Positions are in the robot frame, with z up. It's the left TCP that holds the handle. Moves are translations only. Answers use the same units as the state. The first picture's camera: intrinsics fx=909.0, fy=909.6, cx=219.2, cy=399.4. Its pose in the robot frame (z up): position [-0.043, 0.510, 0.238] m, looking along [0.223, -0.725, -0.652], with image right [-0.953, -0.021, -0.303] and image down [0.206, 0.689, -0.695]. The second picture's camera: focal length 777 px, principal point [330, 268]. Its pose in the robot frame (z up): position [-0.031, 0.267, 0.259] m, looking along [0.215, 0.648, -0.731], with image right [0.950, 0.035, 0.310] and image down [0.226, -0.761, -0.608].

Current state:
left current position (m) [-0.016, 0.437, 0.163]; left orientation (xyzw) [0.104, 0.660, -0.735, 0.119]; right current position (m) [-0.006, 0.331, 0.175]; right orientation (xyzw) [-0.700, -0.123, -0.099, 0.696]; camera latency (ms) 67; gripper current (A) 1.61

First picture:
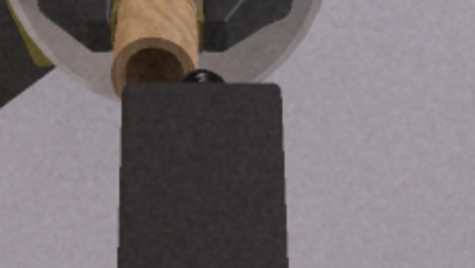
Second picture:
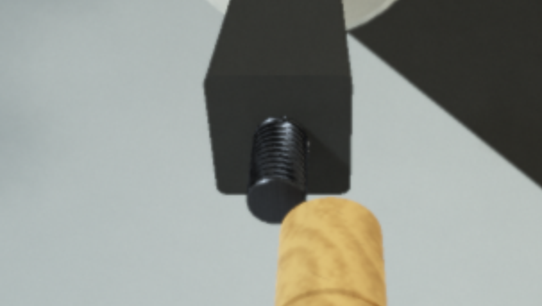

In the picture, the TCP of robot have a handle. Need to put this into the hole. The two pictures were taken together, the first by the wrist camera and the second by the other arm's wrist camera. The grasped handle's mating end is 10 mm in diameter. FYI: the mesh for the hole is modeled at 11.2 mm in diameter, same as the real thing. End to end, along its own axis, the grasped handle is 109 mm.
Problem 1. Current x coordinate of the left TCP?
-0.016 m
